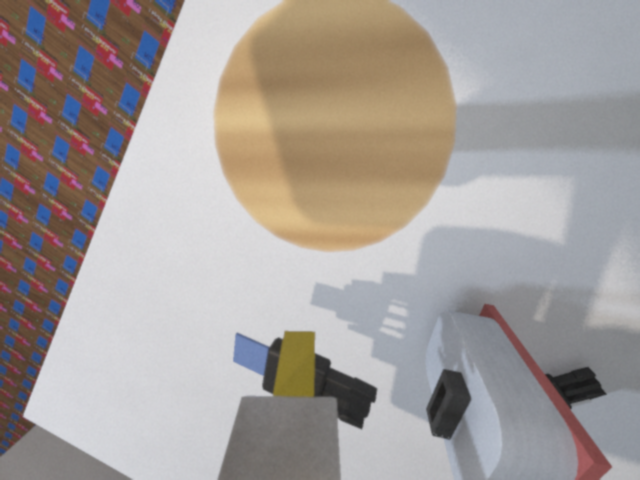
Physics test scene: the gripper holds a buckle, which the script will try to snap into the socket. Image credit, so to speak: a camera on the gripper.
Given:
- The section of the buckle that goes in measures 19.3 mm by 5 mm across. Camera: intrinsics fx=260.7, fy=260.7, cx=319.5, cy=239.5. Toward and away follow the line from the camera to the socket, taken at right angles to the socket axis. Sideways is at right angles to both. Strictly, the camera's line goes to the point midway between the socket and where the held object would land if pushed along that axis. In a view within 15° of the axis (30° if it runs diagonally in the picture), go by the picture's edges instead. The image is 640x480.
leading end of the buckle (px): x=369, y=409
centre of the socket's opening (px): x=437, y=402
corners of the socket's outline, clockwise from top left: x=442, y=380, x=446, y=392, x=432, y=423, x=429, y=410
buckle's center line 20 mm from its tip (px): x=317, y=385
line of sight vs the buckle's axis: 82°
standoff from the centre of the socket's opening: 30.6 mm
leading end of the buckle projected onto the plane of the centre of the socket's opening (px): x=458, y=429

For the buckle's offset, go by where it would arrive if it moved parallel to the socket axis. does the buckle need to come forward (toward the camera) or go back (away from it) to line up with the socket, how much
back, 18.5 mm

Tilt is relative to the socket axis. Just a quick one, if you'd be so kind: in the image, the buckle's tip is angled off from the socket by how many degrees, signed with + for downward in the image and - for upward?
+11°

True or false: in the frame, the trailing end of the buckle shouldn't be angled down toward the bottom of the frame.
False

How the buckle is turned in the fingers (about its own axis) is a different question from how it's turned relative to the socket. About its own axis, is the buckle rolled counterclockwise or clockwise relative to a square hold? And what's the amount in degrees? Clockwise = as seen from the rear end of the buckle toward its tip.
1° counterclockwise
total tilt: 11°
